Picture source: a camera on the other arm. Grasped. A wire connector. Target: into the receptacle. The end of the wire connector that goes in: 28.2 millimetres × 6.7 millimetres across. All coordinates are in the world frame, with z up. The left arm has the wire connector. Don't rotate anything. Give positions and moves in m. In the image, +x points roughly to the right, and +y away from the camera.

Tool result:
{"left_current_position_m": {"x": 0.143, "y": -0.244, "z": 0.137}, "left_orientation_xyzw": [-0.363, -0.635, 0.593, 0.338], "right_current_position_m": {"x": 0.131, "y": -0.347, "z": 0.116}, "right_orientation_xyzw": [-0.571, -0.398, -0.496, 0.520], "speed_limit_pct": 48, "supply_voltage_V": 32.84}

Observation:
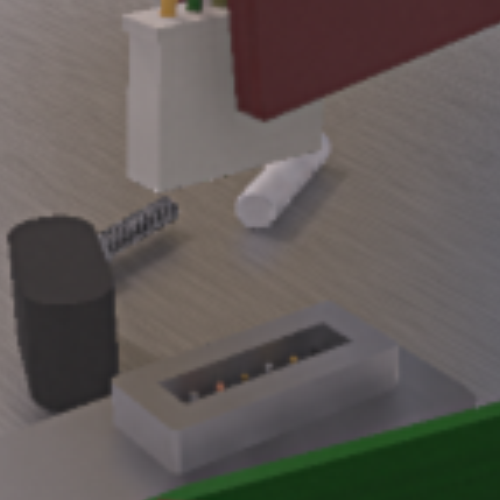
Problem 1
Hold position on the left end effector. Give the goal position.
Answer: {"x": 0.143, "y": -0.244, "z": 0.137}

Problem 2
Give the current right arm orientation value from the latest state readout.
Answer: [-0.571, -0.398, -0.496, 0.520]

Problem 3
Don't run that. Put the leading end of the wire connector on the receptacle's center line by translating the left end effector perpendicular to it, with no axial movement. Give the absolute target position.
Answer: {"x": 0.146, "y": -0.250, "z": 0.137}
